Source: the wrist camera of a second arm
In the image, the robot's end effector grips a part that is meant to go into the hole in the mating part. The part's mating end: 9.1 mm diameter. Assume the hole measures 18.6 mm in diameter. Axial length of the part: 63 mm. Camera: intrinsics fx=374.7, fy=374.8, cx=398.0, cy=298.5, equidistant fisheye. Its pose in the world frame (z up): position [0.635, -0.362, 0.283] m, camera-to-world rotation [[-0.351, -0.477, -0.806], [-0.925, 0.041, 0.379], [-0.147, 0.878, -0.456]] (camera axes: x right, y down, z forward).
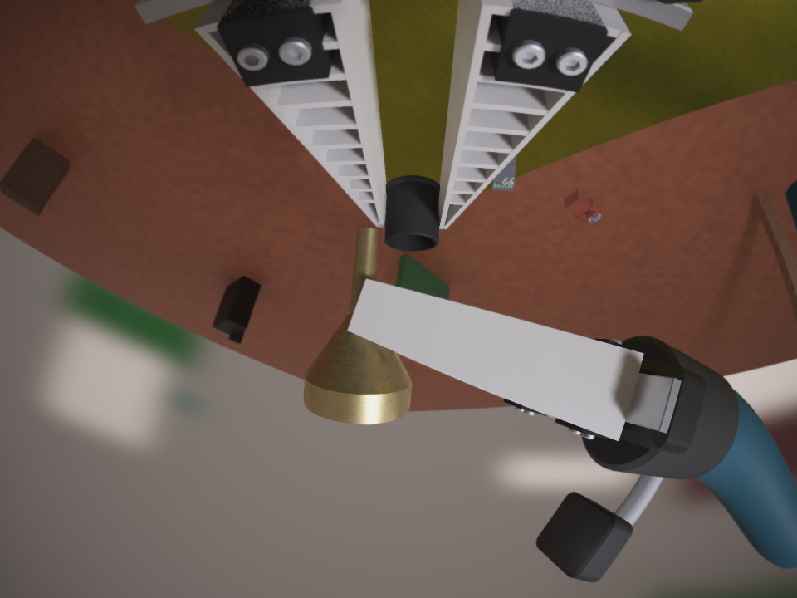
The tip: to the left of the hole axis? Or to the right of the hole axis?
Left
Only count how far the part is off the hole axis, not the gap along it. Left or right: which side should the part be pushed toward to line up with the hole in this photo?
right
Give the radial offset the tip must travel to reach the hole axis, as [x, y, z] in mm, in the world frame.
[-20.0, -8.3, -6.5]
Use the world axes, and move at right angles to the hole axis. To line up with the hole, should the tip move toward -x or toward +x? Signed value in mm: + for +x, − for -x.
-20
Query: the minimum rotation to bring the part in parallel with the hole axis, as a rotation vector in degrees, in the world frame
[7, 12, 2]
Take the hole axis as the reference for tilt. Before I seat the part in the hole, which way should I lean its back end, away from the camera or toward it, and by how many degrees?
Toward the camera, by 14 degrees.
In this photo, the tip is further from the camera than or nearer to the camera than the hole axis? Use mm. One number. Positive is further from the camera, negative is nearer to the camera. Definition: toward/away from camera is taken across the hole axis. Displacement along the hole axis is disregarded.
-16
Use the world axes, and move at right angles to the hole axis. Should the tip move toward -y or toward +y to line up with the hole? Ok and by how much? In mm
8 mm -y
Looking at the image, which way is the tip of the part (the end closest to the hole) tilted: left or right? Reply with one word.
right
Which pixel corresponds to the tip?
[368, 229]
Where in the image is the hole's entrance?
[411, 243]
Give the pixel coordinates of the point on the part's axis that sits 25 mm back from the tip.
[363, 300]
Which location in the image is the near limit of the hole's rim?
[413, 235]
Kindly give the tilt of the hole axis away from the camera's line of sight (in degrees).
71
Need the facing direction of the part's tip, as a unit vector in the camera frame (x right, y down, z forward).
[0.07, -1.00, -0.06]
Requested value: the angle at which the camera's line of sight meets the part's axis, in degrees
83
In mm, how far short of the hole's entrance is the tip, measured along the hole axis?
1 mm
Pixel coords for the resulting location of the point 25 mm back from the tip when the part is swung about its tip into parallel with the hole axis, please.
[364, 299]
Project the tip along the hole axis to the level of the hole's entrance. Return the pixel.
[368, 226]
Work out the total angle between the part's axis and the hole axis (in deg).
14
